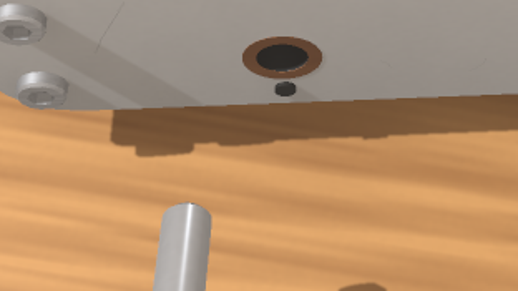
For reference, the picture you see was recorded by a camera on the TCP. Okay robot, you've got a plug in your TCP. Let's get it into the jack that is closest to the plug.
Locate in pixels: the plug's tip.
[187, 213]
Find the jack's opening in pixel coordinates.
[282, 57]
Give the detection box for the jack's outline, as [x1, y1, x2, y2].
[256, 43, 308, 71]
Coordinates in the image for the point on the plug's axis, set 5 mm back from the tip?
[181, 265]
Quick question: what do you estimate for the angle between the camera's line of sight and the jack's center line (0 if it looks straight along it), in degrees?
58.4 deg
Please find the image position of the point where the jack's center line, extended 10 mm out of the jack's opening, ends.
[280, 158]
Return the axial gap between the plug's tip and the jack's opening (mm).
15.6 mm
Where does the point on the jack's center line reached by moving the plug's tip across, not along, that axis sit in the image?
[278, 220]
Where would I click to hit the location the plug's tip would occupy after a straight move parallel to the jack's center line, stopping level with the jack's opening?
[199, 48]
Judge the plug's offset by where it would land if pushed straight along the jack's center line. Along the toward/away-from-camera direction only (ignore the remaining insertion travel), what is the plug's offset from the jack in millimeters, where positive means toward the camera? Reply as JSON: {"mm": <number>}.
{"mm": 1.3}
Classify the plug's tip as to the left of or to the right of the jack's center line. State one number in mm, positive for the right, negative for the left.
-7.4
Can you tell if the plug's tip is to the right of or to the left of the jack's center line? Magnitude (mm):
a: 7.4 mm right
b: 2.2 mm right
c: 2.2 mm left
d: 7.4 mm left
d
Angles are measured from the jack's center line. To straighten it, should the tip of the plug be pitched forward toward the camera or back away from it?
The tip should be pitched forward toward the camera.
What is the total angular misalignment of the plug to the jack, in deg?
11.6 deg
